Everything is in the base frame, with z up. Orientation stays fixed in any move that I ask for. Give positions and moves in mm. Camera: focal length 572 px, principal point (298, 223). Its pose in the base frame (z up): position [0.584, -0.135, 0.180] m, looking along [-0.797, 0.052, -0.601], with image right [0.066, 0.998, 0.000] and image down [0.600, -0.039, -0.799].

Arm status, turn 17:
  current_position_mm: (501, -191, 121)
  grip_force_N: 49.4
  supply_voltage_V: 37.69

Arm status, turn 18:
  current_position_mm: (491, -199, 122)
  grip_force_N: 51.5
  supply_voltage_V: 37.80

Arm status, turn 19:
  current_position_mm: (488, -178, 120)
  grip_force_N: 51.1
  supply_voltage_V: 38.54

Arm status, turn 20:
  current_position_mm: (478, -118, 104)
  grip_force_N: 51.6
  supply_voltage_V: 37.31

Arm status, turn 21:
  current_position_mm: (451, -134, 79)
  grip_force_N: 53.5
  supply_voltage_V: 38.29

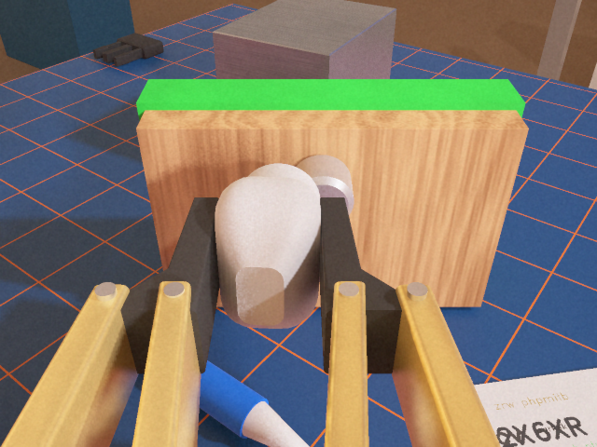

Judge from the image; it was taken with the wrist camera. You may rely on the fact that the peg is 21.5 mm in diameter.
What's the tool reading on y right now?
-134

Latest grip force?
53.5 N

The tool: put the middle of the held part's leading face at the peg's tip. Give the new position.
(449, -120, 74)

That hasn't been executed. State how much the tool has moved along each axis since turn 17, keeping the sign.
(-50, 57, -42)
